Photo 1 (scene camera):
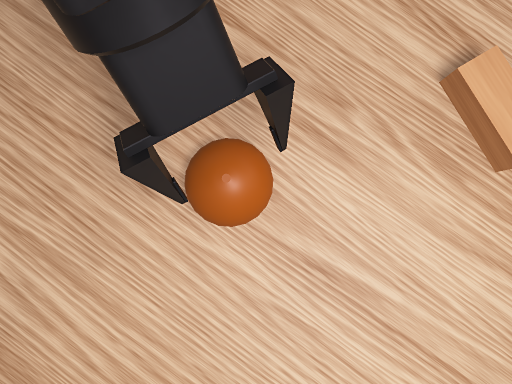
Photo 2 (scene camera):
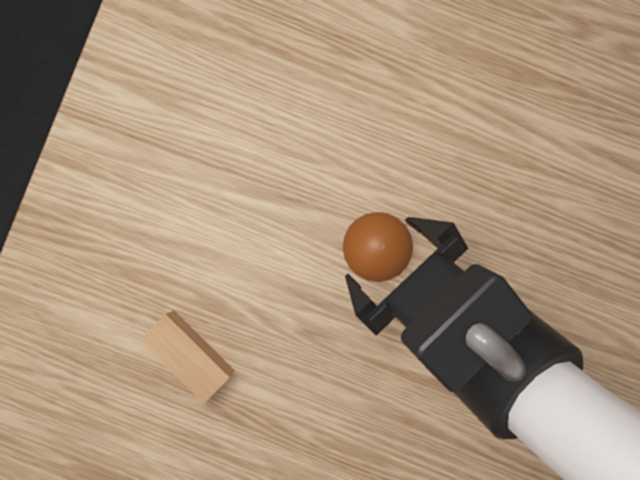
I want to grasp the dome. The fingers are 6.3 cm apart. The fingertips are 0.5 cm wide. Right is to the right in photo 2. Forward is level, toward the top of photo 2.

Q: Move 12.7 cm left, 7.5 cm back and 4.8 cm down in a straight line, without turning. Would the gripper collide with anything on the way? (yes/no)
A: yes
